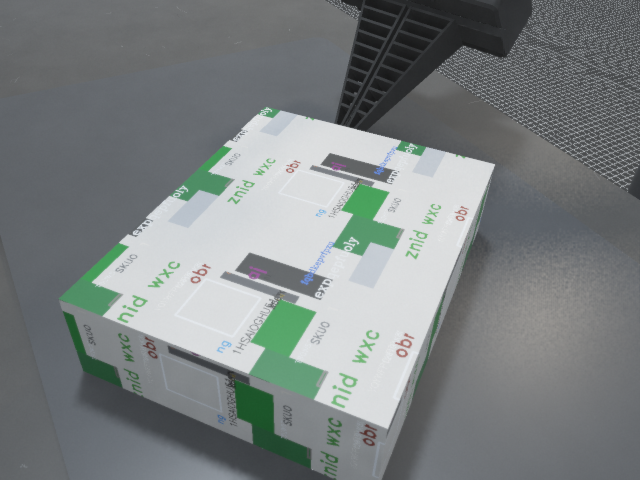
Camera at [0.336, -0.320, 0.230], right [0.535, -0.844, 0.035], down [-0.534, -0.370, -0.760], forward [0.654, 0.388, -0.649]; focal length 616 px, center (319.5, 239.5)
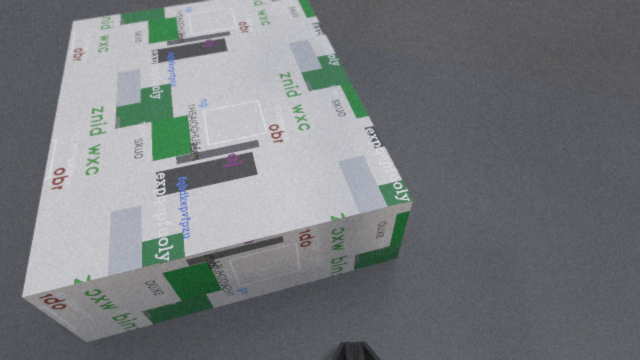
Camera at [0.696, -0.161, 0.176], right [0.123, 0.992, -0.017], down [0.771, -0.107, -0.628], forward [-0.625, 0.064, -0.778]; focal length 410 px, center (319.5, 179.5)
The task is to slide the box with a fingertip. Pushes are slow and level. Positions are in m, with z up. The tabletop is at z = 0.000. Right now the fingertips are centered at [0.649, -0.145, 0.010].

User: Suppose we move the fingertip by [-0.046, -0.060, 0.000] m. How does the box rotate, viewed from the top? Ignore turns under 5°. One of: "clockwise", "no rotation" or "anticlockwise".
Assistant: clockwise

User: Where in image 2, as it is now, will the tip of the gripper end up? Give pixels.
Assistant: [204, 263]

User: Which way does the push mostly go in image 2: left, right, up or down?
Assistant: left

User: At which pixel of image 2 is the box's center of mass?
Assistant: [216, 126]
